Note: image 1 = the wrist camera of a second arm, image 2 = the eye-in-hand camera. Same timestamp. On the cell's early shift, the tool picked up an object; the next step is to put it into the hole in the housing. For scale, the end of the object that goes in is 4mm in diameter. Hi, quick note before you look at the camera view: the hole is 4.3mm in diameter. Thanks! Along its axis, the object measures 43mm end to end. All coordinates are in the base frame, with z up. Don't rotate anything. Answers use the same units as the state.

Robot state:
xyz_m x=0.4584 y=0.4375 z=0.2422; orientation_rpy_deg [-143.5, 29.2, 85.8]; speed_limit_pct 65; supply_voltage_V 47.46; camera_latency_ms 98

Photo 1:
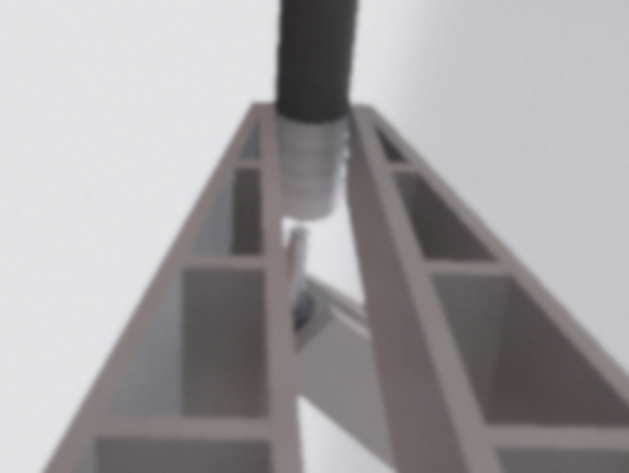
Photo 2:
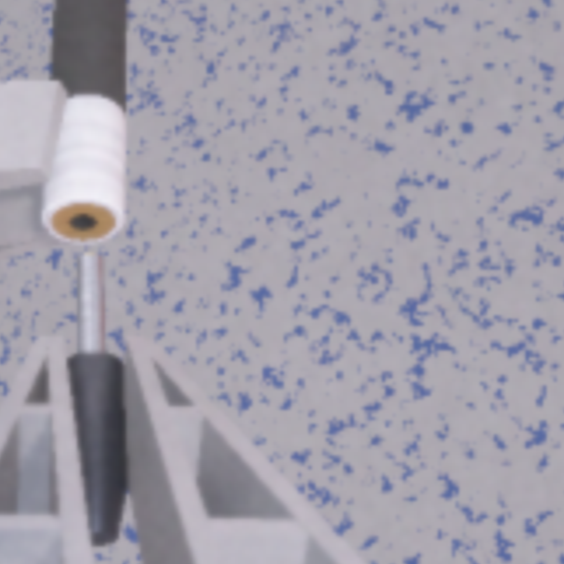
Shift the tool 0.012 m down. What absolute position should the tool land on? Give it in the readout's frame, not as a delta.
x=0.4584 y=0.4375 z=0.2302
